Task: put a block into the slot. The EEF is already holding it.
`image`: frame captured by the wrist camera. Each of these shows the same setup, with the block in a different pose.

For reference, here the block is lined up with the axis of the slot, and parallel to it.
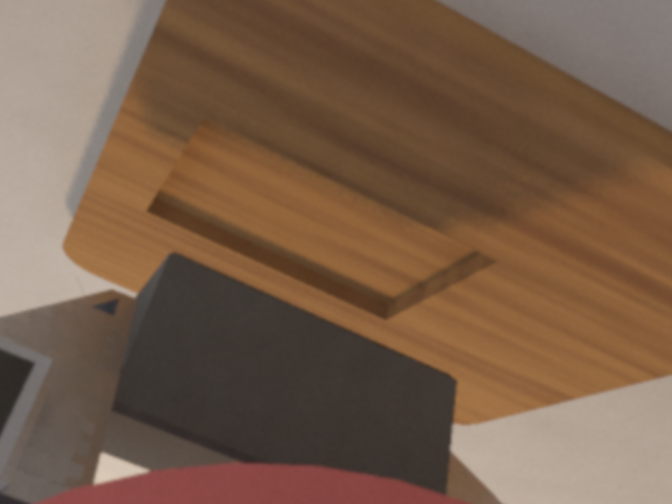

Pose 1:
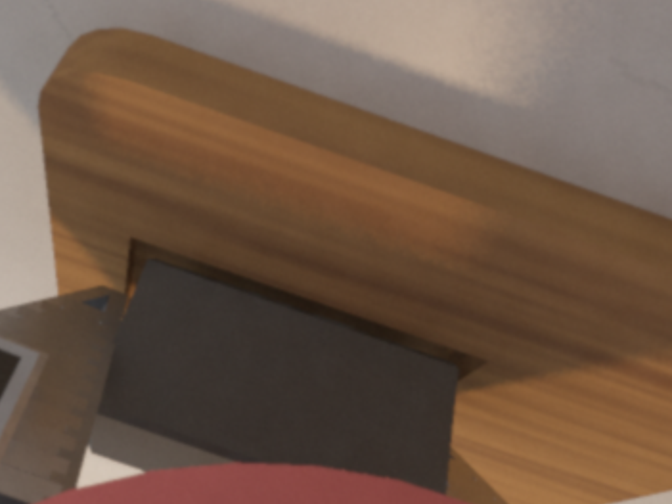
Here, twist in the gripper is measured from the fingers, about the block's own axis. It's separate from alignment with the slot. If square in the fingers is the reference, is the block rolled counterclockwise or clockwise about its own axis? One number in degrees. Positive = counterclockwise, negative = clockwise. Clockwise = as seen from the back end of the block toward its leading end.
11
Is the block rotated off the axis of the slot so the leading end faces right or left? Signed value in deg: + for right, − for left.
0
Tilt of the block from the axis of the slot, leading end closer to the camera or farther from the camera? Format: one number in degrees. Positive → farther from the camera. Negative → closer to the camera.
0
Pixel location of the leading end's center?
(283, 340)

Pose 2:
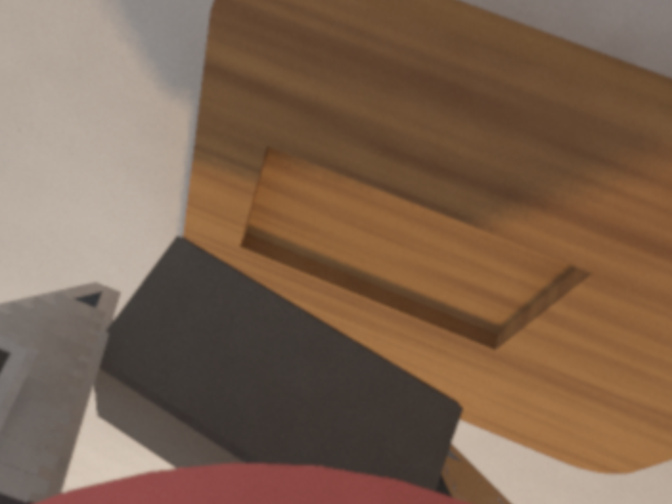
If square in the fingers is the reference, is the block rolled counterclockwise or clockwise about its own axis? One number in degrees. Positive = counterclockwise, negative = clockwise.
14
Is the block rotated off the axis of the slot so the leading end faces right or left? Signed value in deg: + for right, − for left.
9
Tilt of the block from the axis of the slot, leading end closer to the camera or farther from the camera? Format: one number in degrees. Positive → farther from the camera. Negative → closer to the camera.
2
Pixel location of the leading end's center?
(296, 347)

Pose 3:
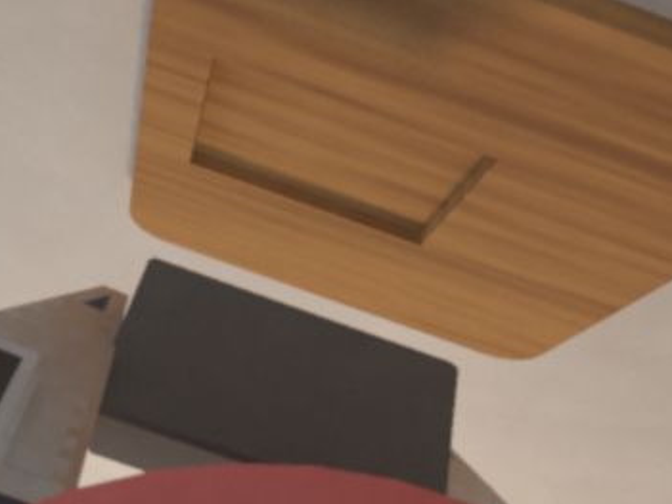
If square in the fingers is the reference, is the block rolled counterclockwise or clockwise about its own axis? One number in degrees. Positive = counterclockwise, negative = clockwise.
11
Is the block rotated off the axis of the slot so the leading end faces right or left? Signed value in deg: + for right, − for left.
0
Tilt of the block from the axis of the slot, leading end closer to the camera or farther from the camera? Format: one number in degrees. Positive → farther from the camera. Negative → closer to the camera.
0
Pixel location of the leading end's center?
(283, 340)

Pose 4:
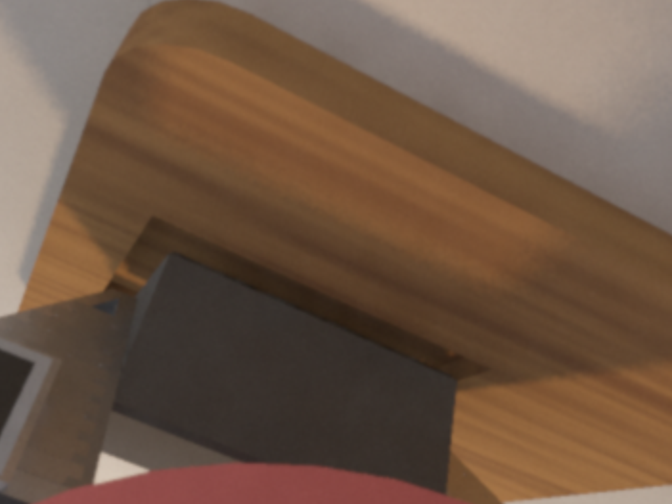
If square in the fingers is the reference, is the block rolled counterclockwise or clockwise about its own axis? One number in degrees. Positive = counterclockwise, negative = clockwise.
0
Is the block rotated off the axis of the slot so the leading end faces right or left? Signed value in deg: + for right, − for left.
0
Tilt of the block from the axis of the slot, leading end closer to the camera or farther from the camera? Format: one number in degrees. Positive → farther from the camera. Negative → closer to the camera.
0
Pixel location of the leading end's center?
(280, 339)

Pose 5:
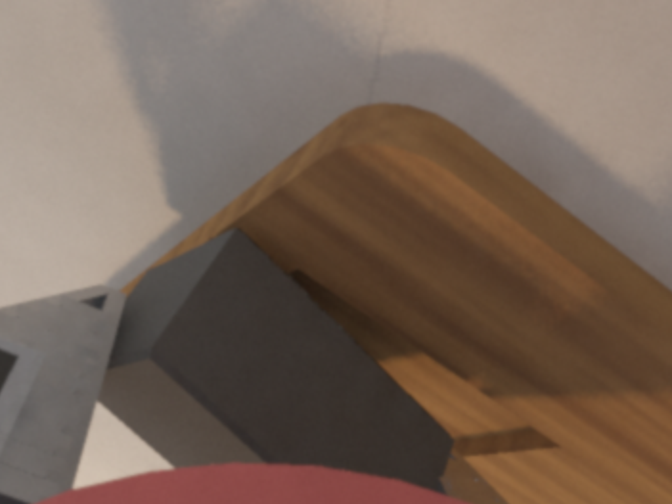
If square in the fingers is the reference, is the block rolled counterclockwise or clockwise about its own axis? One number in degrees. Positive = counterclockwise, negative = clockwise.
-12
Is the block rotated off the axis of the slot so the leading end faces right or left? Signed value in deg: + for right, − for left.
7
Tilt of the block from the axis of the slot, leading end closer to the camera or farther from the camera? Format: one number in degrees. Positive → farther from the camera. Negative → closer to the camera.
3
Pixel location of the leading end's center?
(294, 345)

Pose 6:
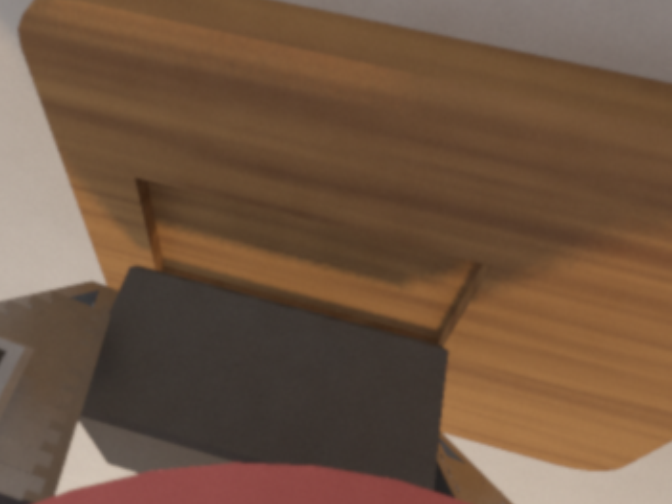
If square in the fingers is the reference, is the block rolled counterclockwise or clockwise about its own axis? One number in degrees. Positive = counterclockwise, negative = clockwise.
22
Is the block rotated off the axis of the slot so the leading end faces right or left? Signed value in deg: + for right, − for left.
0
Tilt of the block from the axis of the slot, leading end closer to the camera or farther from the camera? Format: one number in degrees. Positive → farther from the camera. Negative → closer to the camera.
0
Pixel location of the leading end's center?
(281, 339)

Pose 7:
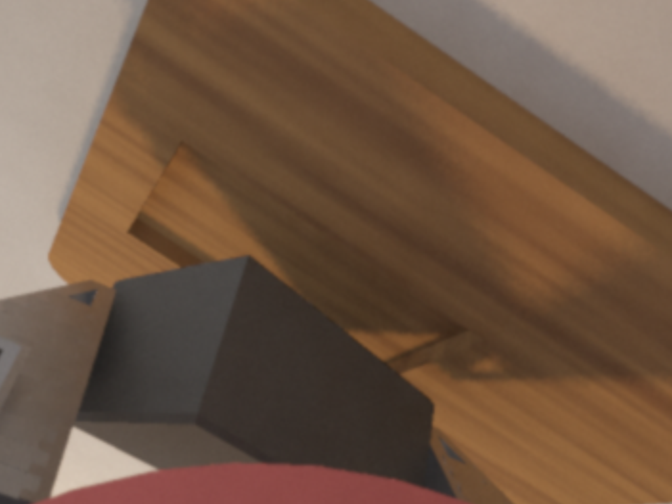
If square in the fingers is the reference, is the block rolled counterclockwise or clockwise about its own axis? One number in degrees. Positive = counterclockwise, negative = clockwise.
-26
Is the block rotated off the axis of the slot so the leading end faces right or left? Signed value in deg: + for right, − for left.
-9
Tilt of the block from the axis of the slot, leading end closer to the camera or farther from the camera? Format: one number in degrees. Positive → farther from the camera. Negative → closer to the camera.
-2
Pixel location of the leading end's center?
(280, 338)
